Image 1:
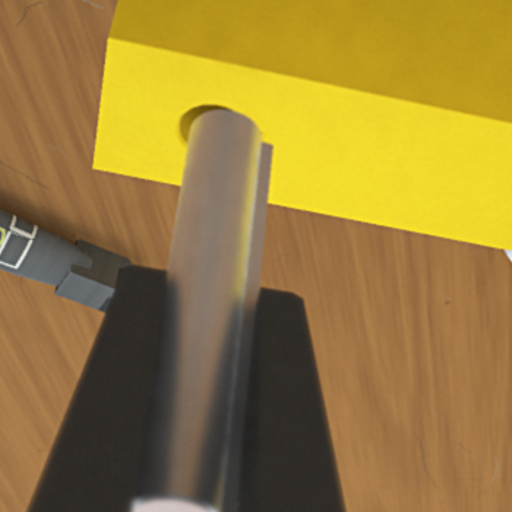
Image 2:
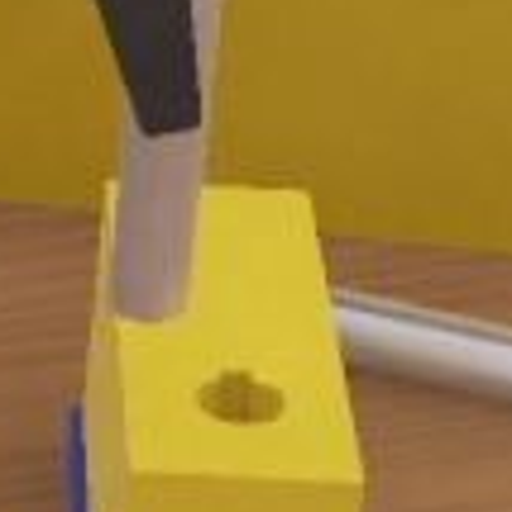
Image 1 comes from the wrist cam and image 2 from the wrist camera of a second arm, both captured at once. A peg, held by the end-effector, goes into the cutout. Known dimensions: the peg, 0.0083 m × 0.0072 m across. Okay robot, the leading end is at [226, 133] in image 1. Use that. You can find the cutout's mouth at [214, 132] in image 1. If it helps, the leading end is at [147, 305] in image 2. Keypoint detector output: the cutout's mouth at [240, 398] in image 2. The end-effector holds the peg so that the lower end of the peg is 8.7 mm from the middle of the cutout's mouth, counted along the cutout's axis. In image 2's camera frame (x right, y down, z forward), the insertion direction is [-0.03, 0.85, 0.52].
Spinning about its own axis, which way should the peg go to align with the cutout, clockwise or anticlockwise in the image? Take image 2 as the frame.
It should go anticlockwise.
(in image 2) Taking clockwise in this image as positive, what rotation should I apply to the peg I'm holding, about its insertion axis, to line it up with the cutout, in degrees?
-11°
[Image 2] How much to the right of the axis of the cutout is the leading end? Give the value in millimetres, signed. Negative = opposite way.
-9.1
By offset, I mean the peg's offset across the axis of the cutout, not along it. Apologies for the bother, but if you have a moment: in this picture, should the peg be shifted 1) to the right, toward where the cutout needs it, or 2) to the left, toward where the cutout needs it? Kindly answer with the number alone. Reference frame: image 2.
1
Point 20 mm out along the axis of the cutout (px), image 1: [190, 274]
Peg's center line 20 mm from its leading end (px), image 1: [204, 291]
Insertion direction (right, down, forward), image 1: [0.05, -0.77, 0.64]
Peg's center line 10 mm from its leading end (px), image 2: [157, 206]
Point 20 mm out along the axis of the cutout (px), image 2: [265, 204]
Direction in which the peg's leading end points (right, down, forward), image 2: [-0.03, 0.86, 0.51]
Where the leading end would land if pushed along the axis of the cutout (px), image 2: [138, 387]
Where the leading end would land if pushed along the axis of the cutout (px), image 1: [235, 74]
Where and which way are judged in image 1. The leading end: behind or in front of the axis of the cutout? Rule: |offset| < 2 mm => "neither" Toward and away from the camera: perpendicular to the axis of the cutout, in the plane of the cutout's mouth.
In front
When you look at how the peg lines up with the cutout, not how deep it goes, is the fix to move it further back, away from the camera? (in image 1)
Yes
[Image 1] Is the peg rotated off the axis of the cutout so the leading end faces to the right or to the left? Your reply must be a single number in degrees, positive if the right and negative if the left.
-1
